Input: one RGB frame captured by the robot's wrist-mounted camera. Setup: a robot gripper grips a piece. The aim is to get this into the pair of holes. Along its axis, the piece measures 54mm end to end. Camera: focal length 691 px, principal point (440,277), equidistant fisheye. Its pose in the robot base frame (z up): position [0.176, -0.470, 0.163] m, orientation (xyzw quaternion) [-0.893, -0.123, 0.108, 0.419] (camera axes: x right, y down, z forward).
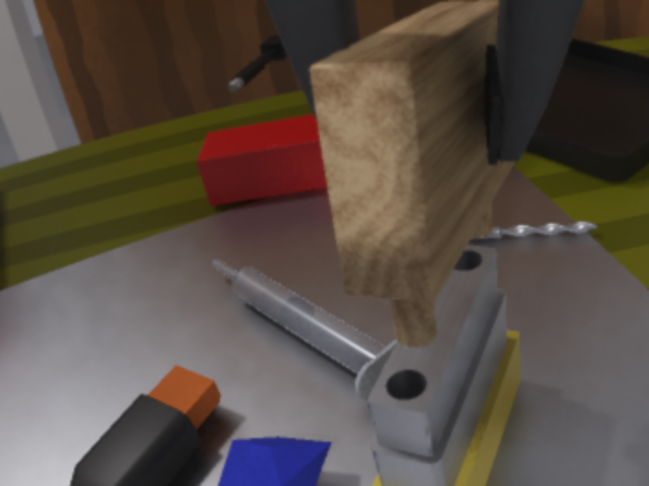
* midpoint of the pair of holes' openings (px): (438,316)
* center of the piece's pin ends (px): (450,278)
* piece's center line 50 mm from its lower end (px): (430,43)
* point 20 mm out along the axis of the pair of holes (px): (430,248)
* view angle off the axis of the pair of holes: 48°
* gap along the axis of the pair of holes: 16 mm
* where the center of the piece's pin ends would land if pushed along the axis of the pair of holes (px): (455,333)
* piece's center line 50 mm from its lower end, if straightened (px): (426,55)

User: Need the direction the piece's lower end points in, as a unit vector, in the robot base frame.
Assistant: [0.04, -0.15, -0.99]

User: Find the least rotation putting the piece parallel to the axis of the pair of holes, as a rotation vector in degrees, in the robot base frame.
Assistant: [9, 2, 0]

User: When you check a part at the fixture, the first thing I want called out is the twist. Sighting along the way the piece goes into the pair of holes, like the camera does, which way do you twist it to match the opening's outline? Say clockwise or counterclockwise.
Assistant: clockwise

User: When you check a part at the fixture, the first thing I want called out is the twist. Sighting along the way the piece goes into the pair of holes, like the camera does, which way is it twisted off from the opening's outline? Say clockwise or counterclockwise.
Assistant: counterclockwise

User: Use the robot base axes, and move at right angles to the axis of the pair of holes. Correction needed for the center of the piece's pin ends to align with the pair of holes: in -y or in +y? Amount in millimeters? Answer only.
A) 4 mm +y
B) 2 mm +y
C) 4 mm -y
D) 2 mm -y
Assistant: A

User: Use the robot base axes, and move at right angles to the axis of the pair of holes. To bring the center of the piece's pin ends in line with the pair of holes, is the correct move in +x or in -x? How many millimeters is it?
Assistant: -x, 6 mm

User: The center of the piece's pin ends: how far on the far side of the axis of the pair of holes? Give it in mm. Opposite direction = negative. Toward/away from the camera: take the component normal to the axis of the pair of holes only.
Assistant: -6

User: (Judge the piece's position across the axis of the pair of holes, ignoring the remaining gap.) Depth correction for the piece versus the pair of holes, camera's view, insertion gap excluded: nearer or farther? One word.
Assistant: farther

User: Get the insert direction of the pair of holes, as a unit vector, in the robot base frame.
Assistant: [0.00, 0.00, -1.00]

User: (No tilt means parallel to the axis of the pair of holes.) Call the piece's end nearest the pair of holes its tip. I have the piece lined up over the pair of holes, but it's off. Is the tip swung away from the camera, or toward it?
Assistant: Toward the camera.

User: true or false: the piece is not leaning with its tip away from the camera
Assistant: true

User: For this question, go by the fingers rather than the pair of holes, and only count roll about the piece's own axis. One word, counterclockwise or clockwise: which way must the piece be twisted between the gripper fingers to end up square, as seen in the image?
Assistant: counterclockwise

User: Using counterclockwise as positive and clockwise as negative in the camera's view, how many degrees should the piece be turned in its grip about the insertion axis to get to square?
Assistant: +18°

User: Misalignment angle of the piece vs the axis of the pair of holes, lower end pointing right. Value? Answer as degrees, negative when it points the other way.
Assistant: -1
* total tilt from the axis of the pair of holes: 9°
